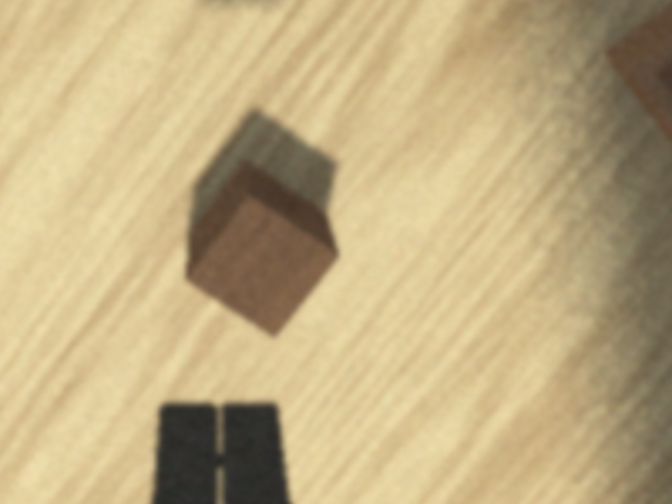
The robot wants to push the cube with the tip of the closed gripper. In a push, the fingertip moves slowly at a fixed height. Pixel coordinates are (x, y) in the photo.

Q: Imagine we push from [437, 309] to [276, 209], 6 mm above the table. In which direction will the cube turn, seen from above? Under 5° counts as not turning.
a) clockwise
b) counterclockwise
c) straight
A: b

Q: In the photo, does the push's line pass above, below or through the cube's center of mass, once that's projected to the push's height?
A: Above it
